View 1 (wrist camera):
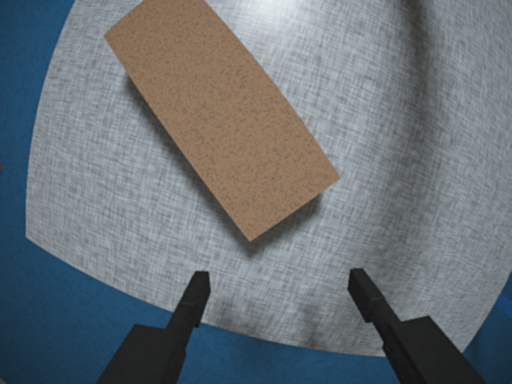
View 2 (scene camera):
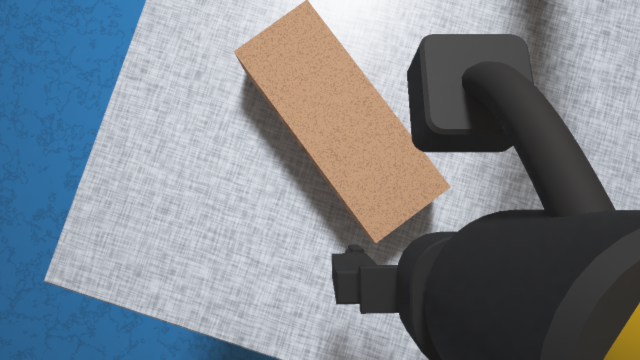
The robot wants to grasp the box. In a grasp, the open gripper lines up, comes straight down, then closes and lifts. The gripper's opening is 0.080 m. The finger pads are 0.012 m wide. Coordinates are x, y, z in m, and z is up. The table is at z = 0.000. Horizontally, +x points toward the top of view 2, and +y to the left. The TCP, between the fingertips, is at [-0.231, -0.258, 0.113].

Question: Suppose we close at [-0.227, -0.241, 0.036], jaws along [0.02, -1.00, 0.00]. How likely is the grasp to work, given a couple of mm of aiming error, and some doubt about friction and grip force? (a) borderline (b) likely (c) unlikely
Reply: c
